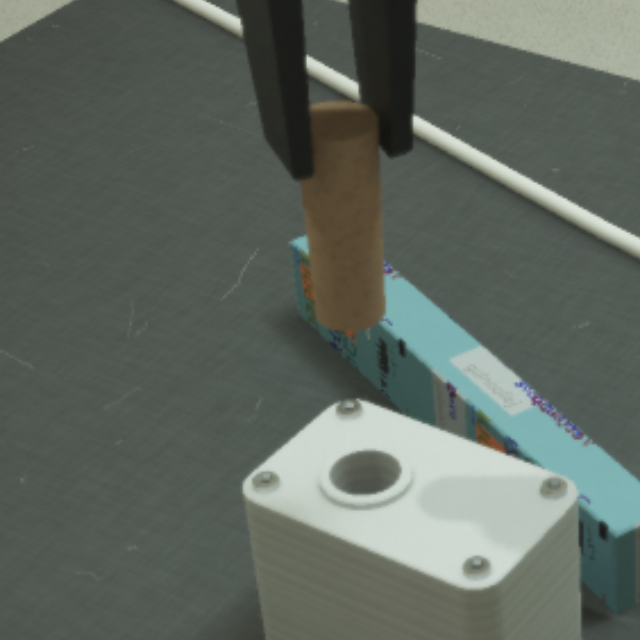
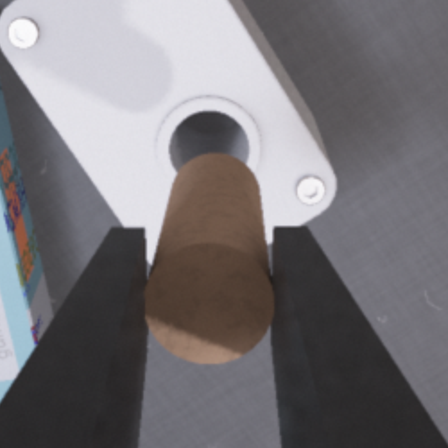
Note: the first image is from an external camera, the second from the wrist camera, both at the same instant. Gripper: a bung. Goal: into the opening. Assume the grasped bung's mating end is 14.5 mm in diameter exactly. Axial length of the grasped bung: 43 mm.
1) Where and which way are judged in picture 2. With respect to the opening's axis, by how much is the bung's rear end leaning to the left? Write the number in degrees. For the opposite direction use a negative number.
1
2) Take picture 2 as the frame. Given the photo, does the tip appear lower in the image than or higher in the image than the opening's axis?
Higher
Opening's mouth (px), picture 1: (365, 472)
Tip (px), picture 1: (350, 311)
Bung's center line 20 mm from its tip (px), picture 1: (344, 225)
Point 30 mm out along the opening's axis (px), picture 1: (353, 358)
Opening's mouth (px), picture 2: (209, 149)
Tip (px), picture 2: (215, 197)
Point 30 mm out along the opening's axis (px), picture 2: (209, 197)
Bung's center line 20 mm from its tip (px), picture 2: (212, 240)
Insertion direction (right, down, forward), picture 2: [0.02, -0.36, 0.93]
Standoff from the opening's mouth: 44.7 mm
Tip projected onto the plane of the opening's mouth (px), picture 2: (214, 126)
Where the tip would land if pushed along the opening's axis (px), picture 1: (369, 486)
